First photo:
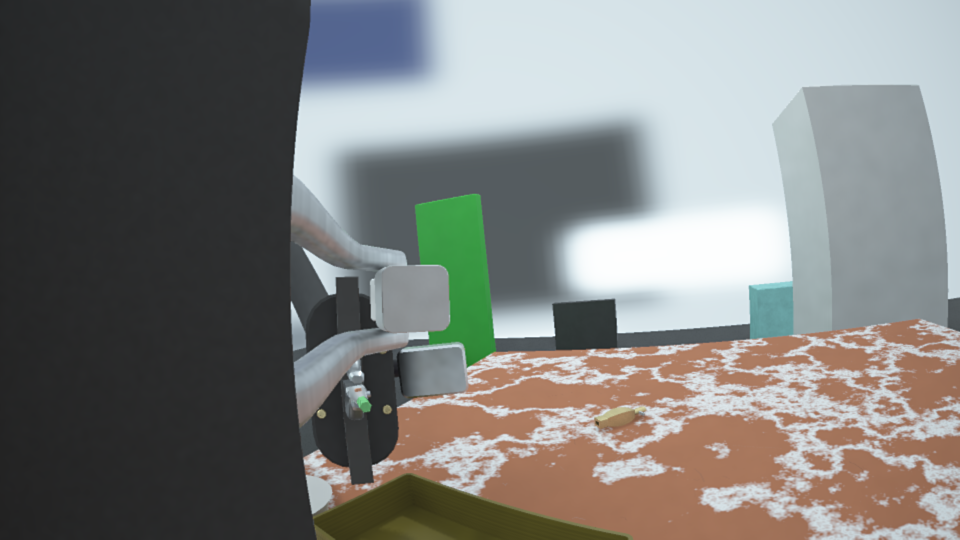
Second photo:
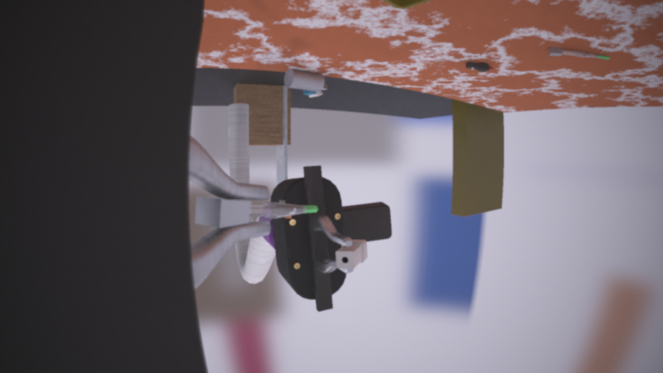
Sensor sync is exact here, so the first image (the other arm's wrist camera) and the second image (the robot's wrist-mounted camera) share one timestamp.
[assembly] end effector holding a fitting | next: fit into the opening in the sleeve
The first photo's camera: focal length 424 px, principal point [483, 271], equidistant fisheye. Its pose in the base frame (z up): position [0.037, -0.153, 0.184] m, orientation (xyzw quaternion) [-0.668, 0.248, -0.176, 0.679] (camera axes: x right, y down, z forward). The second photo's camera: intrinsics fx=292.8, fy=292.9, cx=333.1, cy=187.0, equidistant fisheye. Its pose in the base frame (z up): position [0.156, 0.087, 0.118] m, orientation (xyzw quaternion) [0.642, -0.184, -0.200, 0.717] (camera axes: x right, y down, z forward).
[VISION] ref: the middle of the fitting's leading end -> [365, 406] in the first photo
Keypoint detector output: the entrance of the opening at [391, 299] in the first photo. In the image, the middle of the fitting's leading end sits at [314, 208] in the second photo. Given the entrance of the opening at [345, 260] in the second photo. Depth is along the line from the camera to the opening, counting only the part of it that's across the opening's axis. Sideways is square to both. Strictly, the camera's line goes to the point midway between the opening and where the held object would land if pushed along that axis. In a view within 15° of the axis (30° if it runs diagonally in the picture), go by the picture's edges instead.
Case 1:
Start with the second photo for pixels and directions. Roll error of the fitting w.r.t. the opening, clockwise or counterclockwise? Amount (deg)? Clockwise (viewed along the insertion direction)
7° clockwise
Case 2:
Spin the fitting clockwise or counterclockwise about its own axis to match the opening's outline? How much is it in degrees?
7° counterclockwise
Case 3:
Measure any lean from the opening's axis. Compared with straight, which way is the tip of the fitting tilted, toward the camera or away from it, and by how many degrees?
Away from the camera, 6°
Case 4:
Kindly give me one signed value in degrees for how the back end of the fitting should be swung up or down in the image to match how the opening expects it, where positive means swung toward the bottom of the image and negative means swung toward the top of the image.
+4°
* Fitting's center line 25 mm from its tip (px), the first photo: [360, 398]
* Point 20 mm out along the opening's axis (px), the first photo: [378, 299]
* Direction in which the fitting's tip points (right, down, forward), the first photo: [0.35, -0.18, -0.92]
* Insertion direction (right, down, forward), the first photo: [0.41, -0.07, -0.91]
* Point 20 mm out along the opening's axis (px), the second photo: [332, 271]
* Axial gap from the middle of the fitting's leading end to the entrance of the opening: 23.7 mm
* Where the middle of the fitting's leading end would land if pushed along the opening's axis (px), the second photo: [332, 203]
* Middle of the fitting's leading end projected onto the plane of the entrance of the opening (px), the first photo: [379, 428]
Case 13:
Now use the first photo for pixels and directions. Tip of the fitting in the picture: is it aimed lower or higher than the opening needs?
higher
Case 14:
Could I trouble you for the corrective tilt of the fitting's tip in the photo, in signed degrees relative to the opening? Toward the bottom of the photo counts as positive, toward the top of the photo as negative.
+6°
